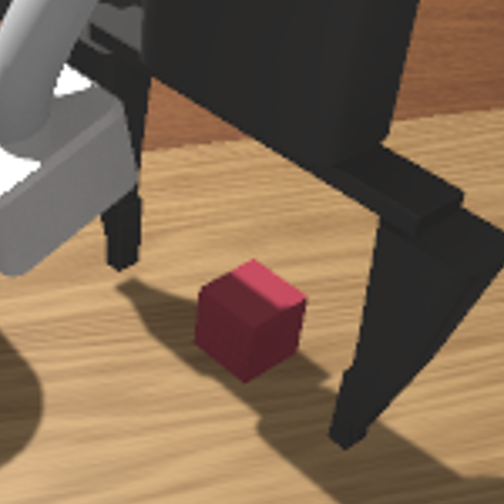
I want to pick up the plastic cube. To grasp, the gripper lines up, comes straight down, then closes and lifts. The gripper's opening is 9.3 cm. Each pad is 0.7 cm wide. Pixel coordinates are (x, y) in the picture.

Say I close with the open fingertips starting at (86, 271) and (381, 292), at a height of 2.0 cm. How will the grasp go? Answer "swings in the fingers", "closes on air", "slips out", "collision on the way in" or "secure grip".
slips out
